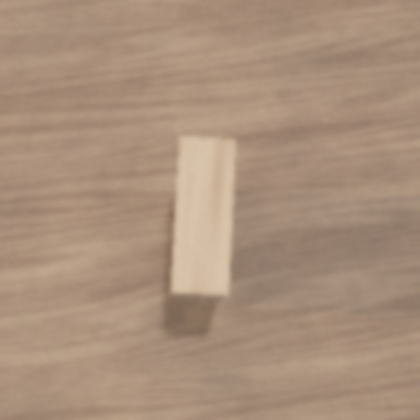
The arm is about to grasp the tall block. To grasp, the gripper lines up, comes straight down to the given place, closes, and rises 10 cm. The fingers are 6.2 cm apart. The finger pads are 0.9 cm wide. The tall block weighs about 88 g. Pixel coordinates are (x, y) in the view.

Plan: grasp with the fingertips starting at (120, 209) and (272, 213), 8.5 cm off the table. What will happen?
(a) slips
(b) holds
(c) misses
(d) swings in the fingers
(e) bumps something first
b
